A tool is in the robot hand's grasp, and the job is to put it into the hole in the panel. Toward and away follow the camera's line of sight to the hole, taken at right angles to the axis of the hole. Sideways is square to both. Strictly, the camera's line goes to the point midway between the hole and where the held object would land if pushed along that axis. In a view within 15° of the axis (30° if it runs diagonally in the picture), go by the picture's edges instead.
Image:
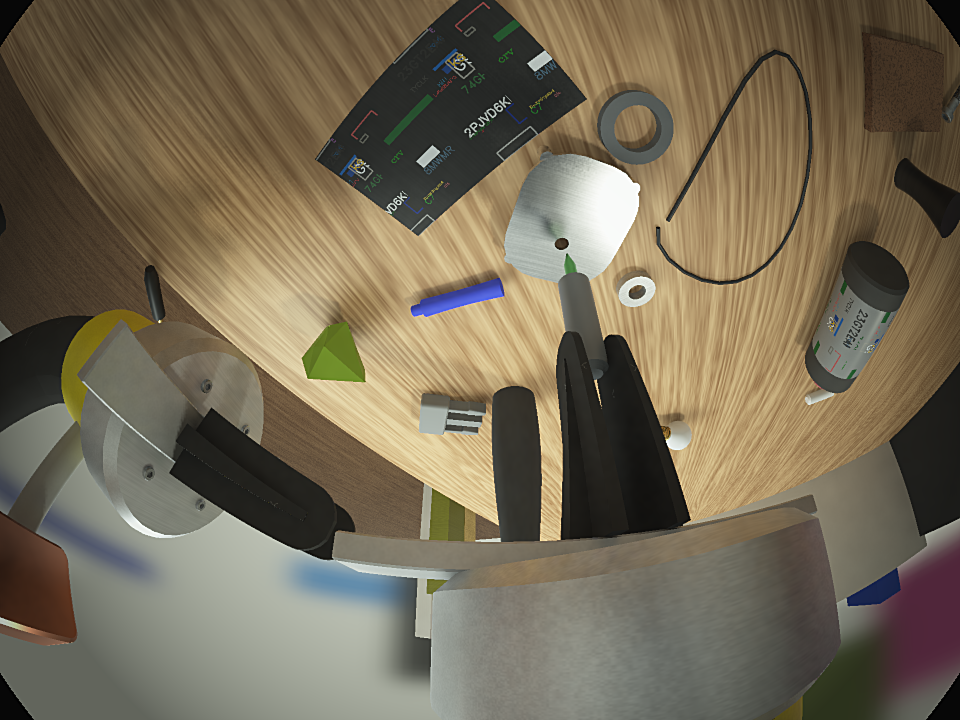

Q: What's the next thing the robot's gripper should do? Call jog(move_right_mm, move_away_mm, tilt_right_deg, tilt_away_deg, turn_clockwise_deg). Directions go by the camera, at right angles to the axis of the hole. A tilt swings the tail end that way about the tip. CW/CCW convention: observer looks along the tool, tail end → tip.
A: jog(-0.7, -1.7, 3, -6, 0)
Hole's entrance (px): (561, 243)
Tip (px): (567, 253)
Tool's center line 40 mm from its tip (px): (584, 337)
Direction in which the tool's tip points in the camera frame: [0.01, -0.84, 0.53]
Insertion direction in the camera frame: [0.00, -0.77, 0.64]
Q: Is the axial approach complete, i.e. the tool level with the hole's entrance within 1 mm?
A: No
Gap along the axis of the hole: 5.2 mm
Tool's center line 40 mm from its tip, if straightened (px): (589, 327)
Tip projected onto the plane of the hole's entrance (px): (564, 246)
